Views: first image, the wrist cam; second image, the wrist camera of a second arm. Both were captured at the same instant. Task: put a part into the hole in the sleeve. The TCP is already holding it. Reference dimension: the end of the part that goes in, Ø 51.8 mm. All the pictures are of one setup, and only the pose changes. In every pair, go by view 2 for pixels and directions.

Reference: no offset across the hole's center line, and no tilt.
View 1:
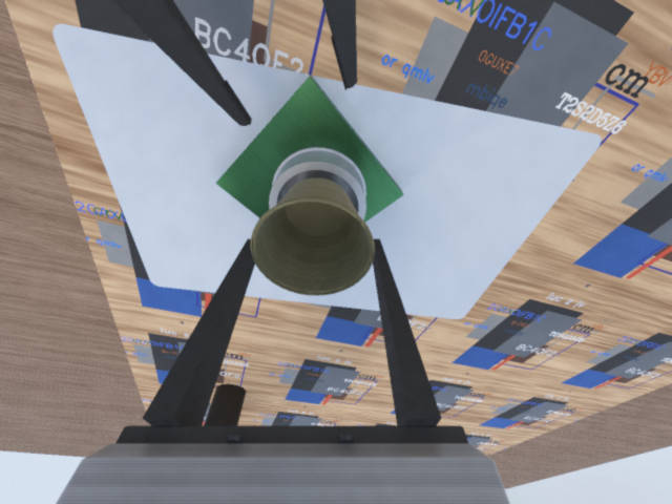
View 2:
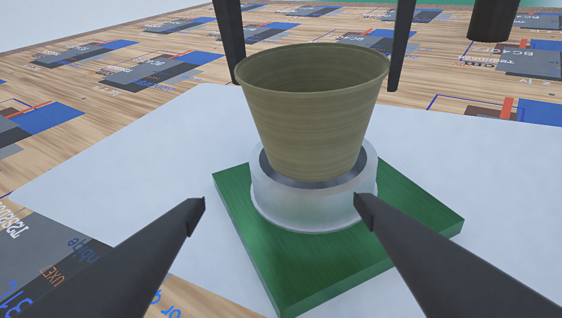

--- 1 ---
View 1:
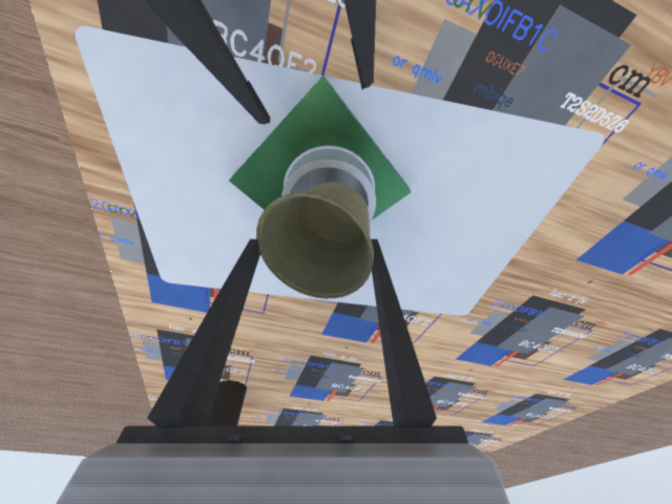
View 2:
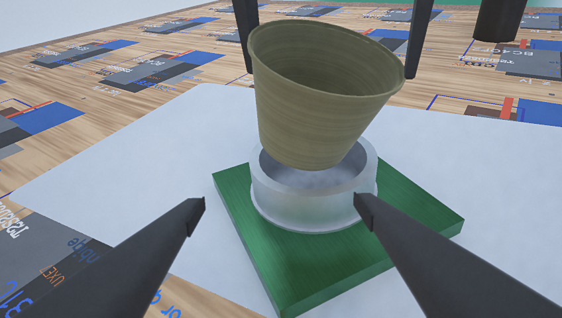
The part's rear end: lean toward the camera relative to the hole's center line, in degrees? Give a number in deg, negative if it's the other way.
9

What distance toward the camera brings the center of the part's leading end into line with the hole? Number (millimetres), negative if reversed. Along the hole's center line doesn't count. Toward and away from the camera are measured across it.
4.2
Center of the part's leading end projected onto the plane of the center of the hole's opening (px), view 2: [303, 151]
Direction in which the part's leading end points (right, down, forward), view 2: [-0.17, 0.71, 0.68]

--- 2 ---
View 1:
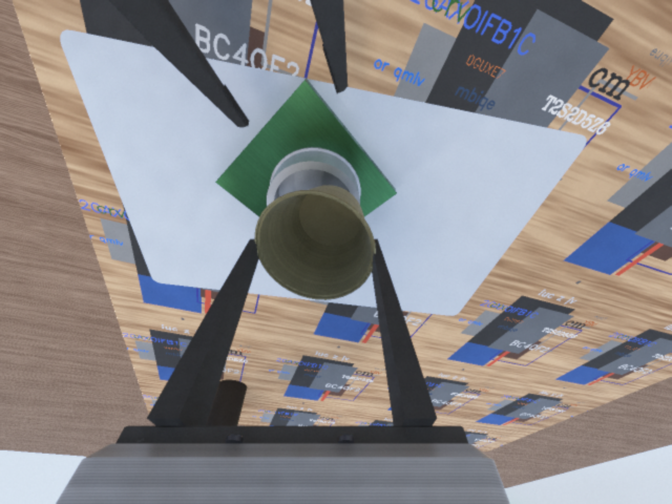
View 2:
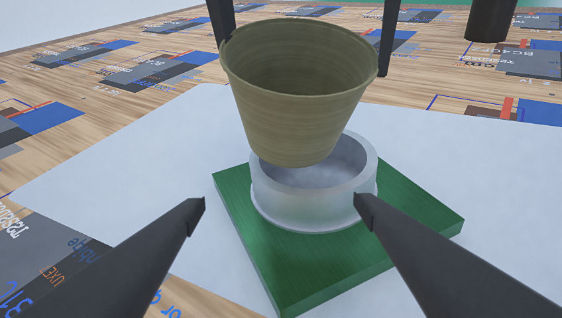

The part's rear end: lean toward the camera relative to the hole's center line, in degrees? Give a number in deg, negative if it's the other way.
11

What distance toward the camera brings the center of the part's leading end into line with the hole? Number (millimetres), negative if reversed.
7.4
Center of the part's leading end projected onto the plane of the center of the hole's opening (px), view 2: [292, 148]
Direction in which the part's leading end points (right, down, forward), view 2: [-0.05, 0.69, 0.72]
